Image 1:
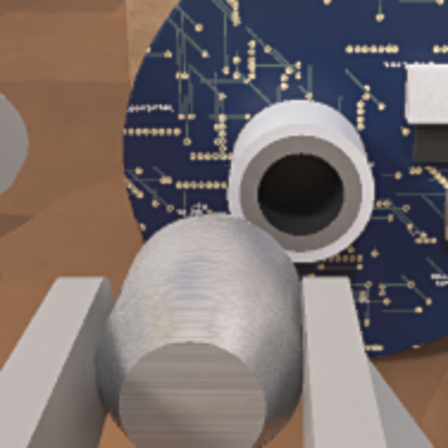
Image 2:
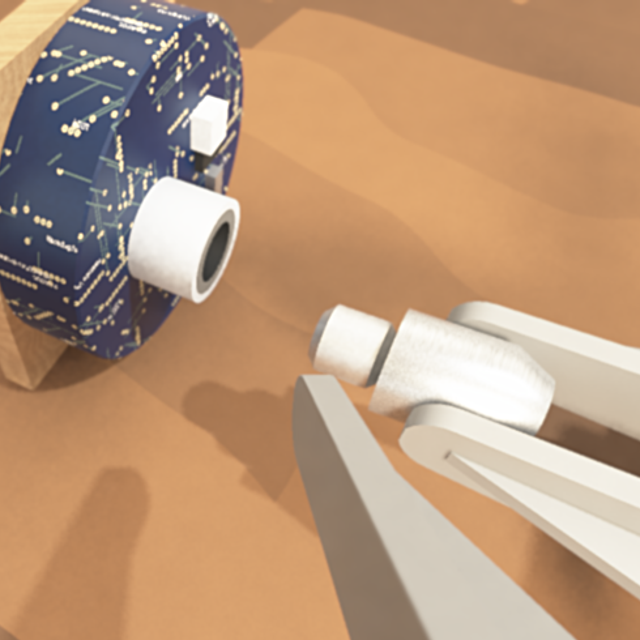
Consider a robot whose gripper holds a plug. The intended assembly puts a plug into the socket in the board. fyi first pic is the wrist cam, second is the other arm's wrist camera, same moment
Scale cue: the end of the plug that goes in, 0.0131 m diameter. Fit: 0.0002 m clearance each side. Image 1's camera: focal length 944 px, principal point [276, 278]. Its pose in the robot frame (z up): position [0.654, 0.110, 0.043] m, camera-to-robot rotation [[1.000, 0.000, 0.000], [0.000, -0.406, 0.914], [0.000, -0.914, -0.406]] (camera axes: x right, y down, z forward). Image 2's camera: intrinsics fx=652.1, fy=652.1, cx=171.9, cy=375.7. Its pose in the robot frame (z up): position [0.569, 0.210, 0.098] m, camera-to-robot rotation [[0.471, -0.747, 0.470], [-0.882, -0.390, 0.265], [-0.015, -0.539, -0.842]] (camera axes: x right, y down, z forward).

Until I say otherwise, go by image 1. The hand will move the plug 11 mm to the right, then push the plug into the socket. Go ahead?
Not yet. Swing the plug's rear end 3° further from the camera, pivoting on its tip. Then make that move, and guide it straight in.
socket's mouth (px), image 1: [300, 195]
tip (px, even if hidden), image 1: [221, 258]
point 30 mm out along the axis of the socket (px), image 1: [306, 272]
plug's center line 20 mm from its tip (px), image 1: [209, 319]
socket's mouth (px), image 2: [216, 252]
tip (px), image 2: [317, 334]
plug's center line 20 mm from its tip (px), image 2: [420, 371]
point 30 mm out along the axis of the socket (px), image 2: [351, 303]
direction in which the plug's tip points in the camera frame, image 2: [-0.87, -0.37, 0.32]
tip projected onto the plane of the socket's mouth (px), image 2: [192, 284]
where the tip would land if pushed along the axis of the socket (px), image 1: [231, 190]
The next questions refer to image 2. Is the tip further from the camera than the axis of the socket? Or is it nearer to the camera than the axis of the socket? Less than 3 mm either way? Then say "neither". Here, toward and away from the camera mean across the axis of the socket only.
nearer
